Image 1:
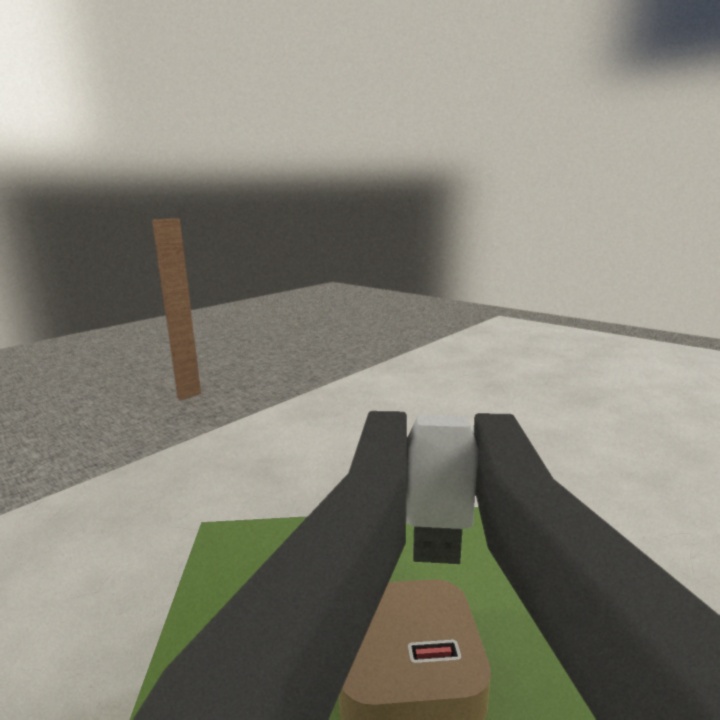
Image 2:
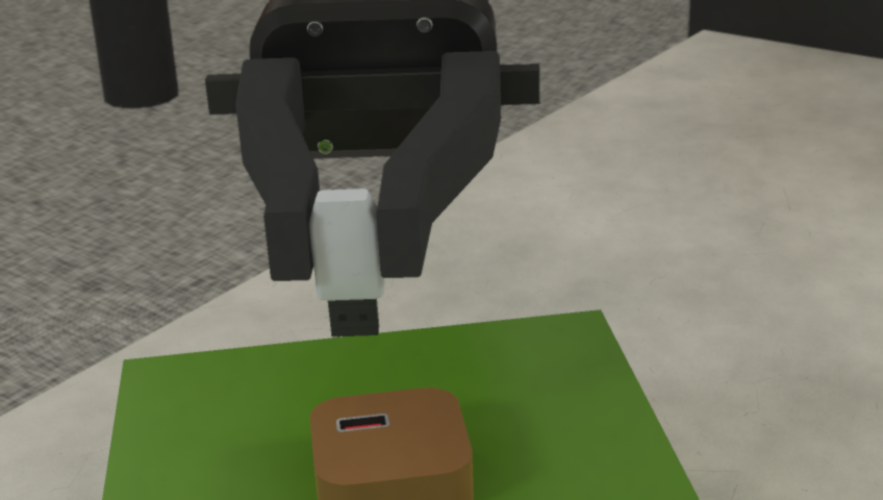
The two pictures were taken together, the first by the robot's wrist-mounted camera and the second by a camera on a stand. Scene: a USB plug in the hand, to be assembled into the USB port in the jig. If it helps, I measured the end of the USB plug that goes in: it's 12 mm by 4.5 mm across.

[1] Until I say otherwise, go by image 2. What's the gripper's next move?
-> Turn the USB plug 9.0 degrees counterclockwise, as seen from its top. Shift the USB plug 2.3 mm away from the camera. Then push it straight in.
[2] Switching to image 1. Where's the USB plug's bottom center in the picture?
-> (436, 557)
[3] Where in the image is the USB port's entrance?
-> (434, 651)
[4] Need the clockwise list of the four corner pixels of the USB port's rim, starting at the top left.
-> (410, 645), (454, 642), (458, 656), (413, 660)
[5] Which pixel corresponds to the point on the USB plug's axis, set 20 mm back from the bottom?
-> (439, 489)
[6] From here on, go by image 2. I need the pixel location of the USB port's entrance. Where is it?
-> (362, 422)
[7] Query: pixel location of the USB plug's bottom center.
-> (355, 331)
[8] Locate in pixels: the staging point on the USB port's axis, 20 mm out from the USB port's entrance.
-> (357, 358)
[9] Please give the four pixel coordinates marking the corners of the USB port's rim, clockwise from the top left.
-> (339, 420), (384, 415), (386, 425), (340, 430)
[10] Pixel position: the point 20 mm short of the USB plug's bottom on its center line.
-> (348, 263)
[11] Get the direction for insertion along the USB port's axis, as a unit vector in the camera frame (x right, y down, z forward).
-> [0.04, 0.89, 0.45]
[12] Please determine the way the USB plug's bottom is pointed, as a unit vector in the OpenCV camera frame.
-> [0.05, 0.88, 0.48]
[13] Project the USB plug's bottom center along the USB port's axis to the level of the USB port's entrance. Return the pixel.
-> (363, 427)
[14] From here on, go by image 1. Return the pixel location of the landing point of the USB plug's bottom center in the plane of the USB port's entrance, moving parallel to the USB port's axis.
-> (432, 643)
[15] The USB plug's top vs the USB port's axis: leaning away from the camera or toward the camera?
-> Away
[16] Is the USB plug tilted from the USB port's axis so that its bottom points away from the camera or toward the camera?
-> Toward
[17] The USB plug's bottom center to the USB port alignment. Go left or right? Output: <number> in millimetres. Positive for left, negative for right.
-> -0.5
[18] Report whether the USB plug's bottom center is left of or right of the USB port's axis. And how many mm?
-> 0.5 mm left
